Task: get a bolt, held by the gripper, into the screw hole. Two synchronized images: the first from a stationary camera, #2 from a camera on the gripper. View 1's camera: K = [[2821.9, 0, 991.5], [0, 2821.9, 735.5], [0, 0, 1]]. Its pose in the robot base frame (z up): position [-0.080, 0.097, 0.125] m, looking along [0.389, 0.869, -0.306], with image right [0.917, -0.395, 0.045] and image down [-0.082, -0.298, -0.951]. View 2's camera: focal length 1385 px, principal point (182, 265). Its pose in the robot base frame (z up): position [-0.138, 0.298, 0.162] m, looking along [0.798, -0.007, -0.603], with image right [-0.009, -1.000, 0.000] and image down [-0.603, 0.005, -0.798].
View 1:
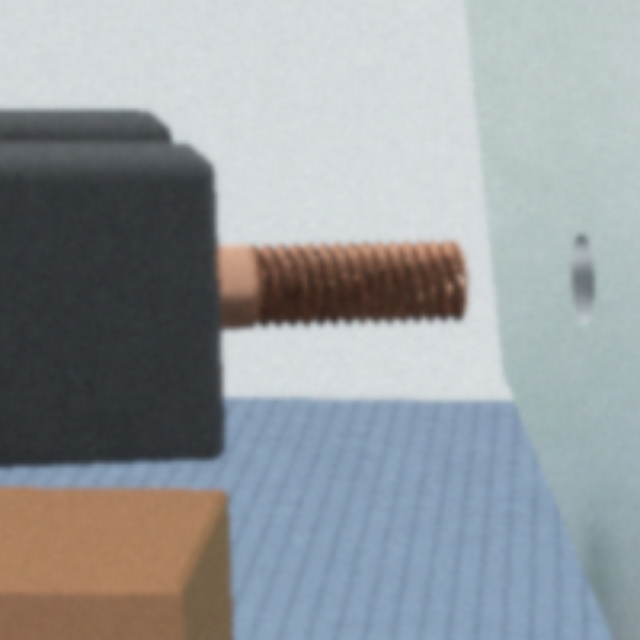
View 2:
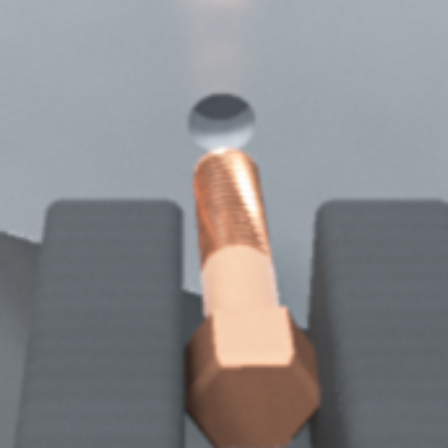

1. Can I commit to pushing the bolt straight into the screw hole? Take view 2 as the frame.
Yes. It's lined up and straight, so guide it straight in.

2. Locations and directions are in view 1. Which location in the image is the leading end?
(459, 281)

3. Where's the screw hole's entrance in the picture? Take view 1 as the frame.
(582, 278)

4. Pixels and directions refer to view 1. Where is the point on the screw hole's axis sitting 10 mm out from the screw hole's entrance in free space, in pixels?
(443, 281)

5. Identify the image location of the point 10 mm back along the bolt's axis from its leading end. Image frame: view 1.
(316, 285)

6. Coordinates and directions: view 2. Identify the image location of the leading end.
(225, 174)

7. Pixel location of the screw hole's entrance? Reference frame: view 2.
(221, 122)

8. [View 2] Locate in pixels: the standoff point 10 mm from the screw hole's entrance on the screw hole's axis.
(225, 181)

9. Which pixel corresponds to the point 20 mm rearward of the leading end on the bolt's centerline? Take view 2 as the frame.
(242, 316)

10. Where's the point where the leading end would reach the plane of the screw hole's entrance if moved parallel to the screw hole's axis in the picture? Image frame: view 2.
(222, 122)

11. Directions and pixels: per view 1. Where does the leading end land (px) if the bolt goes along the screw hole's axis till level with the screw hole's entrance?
(582, 278)
